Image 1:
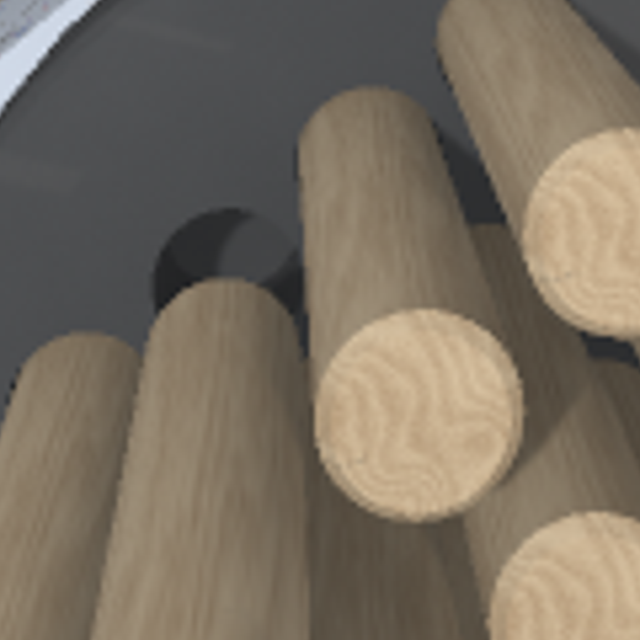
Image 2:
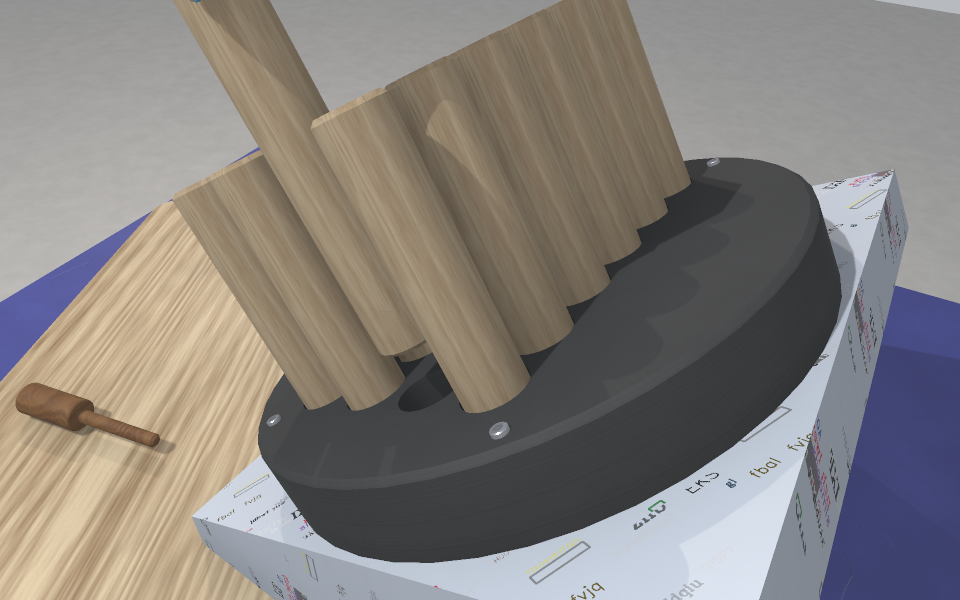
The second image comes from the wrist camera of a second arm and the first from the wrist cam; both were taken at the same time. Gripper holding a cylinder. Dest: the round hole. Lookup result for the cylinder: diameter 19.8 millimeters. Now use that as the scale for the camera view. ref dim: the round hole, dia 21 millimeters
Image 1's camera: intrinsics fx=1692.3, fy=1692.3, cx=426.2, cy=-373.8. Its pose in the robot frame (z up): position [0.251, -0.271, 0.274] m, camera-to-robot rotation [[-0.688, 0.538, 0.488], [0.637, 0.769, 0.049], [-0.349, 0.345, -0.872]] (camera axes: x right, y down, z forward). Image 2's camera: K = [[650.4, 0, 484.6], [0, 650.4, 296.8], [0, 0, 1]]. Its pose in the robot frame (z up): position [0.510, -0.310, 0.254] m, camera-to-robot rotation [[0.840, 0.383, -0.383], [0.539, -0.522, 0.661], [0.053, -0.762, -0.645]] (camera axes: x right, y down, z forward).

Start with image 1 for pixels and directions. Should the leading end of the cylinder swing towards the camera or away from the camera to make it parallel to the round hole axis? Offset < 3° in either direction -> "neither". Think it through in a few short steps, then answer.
Leading end at [223, 351]
50 mm back along its center line: [208, 556]
If it were straight, that would be at [210, 558]
The difference has a component of 1.6 px towards the camera
At about 10.09 px/mm, that's 1.6 / 10.09 = 0.2 mm
Its back end leans asin(0.2 / 50) = 0° that way
So: neither

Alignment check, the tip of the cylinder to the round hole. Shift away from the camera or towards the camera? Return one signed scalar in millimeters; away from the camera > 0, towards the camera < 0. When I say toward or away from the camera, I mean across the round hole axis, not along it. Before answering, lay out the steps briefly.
Image 1: leading end at [223, 351], round hole at [228, 284]
Image 2: leading end at [412, 339], round hole at [430, 388]
Let g be the gap along the axis, d the offset away from image 1's camera, and s the offset to the right in image 1
s ≈ 0.0 mm
In image 1 it looks 8.1 mm out along the axis: 0.35 g + 0.94 d = 8.1
In image 2 it looks 14.8 mm out along the axis: 0.92 g - 0.05 d + 0.4 s = 14.8
Solving: g = 16.2 mm, d = 2.6 mm
So: -2.6

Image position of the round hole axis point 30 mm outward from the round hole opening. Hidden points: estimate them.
[222, 376]

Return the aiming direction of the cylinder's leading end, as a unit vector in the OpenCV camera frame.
[-0.09, 0.02, 1.00]

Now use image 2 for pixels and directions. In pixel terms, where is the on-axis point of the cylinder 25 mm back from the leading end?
[370, 263]

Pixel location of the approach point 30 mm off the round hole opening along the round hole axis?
[381, 302]

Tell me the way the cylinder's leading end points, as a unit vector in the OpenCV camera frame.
[0.43, 0.84, 0.33]

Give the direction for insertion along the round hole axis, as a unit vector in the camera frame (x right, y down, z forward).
[0.42, 0.85, 0.32]

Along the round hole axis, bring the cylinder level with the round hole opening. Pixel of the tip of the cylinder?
[437, 385]

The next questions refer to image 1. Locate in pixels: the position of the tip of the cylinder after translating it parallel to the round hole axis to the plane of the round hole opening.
[226, 303]
